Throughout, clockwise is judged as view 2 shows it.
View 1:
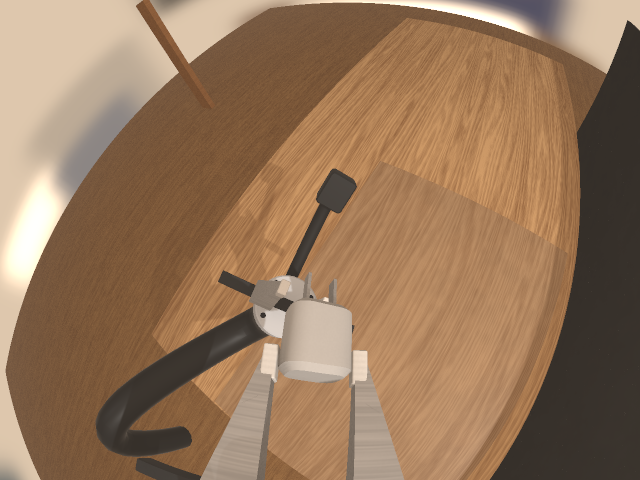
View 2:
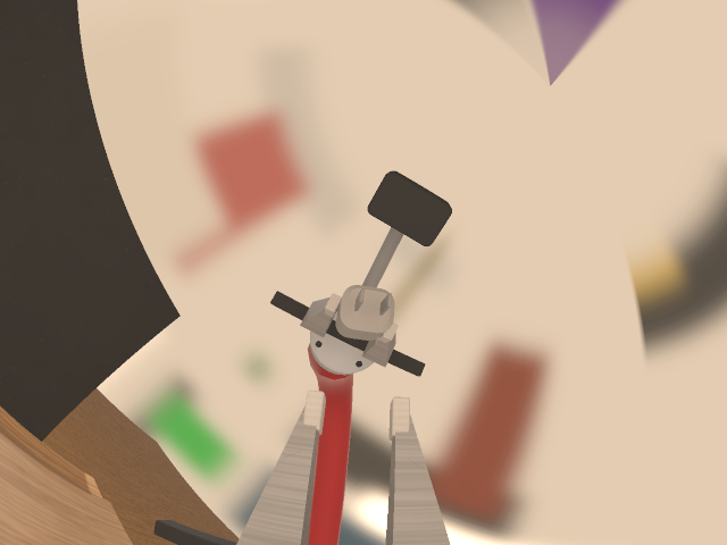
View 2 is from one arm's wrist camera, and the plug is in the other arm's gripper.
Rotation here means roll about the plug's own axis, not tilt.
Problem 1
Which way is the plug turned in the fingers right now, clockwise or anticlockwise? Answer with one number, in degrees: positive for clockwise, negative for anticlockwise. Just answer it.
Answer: -18

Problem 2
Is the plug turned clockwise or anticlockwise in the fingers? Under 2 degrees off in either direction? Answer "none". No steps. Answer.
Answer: Anticlockwise
